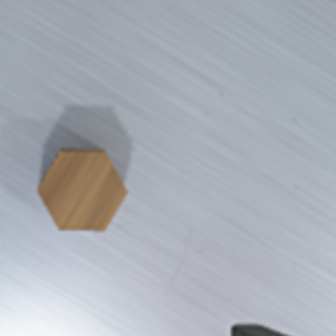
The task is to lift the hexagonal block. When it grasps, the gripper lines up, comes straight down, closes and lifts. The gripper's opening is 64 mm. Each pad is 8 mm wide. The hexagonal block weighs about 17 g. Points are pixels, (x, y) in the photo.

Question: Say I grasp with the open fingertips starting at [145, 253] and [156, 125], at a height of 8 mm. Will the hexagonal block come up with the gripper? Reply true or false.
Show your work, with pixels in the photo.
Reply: Way in: clear.
Between the pads: nothing. They close 9 mm to the side of it.
Answer: false
